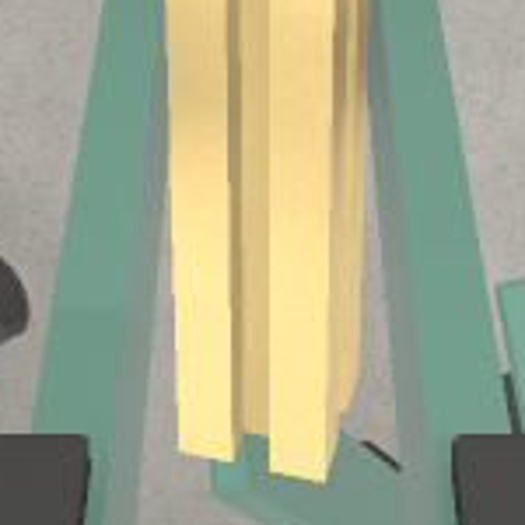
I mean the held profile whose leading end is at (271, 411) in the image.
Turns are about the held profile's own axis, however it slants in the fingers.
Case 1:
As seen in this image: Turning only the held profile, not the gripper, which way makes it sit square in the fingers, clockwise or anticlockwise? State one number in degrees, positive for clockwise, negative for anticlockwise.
-15.5

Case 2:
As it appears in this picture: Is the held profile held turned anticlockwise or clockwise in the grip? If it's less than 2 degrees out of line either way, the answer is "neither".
Clockwise

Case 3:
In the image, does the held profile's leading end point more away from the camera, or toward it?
Away

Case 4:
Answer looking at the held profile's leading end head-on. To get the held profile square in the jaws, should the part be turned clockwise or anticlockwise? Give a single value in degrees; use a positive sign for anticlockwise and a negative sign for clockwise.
-15.5
